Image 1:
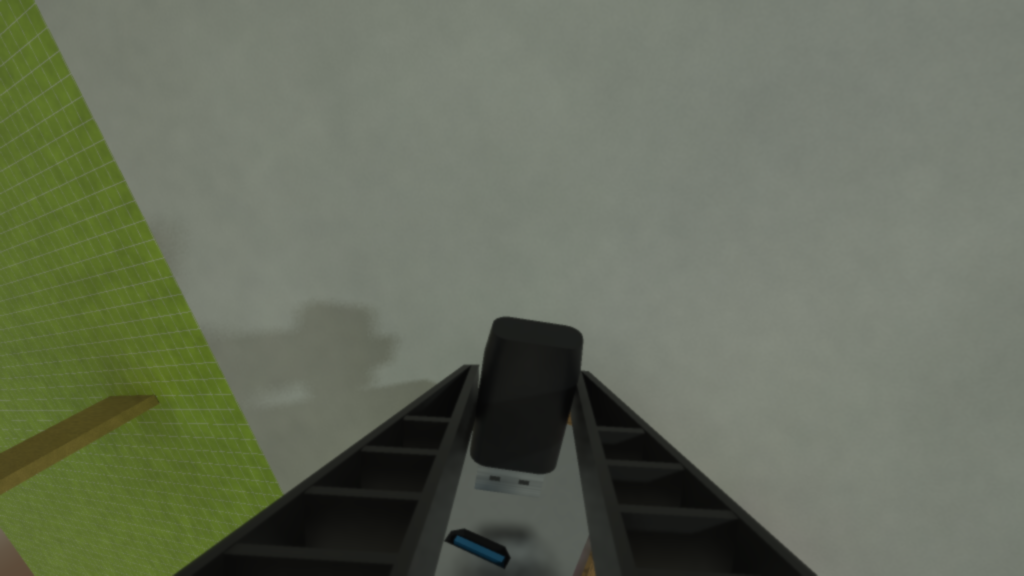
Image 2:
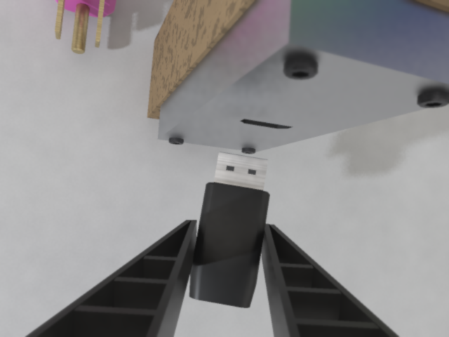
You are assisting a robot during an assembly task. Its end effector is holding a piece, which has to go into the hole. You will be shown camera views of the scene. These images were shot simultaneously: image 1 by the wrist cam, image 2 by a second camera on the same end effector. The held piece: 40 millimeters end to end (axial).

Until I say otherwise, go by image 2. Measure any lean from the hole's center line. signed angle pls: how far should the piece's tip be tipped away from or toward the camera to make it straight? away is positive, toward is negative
-2°
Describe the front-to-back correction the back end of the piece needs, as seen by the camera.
Leaning away from the camera
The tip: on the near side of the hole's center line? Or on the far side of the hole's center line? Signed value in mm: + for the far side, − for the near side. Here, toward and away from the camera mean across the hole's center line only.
9.2
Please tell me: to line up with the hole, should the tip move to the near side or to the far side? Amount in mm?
9.2 mm to the near side
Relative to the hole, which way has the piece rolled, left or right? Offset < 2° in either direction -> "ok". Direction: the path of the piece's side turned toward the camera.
left
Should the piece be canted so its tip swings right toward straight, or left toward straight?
Left
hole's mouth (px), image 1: (479, 545)
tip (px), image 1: (507, 486)
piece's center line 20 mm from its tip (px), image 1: (521, 416)
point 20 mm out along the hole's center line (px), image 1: (481, 474)
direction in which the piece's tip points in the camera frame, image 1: [-0.15, 0.87, 0.48]
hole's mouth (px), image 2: (265, 124)
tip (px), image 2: (243, 156)
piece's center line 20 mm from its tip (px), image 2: (231, 226)
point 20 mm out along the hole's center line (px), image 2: (260, 200)
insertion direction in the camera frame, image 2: [0.07, -0.99, 0.10]
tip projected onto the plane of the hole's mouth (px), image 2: (245, 130)
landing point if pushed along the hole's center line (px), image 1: (505, 510)
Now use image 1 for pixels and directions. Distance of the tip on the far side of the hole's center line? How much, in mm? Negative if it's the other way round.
9.2
